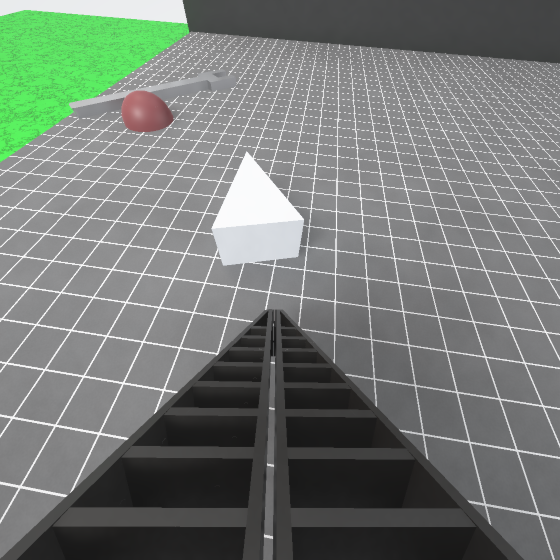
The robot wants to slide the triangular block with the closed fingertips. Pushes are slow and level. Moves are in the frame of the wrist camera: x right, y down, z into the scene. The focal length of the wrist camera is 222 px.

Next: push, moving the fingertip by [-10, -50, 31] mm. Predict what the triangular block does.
It slides along with almost no turn.

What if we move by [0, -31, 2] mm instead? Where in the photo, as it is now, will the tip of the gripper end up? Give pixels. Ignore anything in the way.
[274, 253]

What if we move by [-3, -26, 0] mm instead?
[268, 263]

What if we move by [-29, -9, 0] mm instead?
[209, 303]

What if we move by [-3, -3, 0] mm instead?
[266, 316]
